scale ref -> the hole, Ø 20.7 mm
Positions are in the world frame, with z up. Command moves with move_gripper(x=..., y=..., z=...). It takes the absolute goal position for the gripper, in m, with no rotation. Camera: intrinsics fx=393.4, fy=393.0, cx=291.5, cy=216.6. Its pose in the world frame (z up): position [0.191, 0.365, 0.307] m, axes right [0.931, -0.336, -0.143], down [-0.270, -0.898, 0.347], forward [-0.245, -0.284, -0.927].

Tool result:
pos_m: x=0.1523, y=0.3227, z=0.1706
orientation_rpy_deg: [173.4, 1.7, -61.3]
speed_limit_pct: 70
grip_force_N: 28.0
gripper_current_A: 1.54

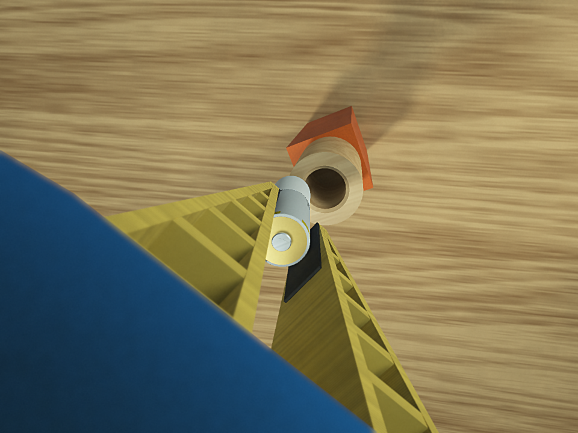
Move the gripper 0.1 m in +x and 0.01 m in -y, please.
move_gripper(x=0.2523, y=0.3127, z=0.1706)

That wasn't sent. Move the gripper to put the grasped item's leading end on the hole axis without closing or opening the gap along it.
move_gripper(x=0.1675, y=0.3188, z=0.1706)
